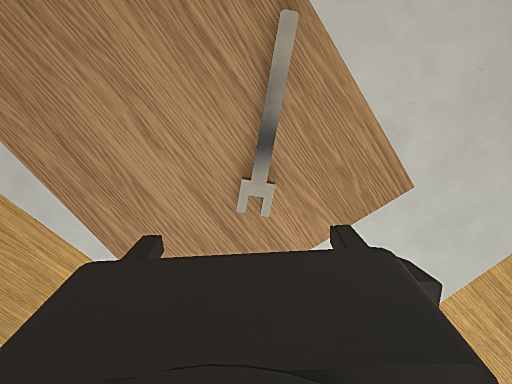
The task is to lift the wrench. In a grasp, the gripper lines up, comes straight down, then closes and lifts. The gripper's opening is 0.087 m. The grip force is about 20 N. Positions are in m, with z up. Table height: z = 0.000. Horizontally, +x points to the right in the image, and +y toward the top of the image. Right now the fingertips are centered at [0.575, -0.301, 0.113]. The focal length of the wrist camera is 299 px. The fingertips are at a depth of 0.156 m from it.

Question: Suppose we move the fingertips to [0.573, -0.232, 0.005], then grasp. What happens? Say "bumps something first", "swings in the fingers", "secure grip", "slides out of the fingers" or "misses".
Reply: secure grip
